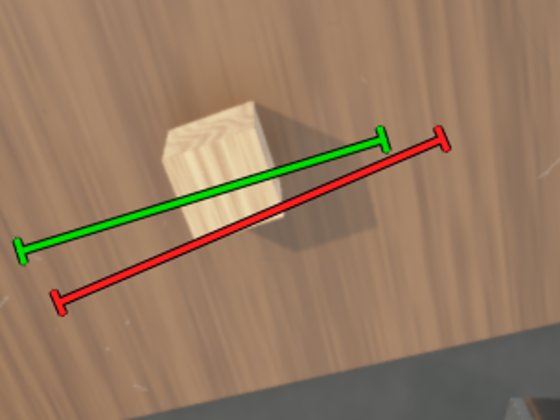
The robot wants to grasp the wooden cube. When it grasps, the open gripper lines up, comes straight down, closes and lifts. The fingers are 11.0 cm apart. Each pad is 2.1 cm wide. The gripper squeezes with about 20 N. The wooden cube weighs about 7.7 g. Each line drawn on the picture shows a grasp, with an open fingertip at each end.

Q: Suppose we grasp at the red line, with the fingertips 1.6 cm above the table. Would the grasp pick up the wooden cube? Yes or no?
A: Yes
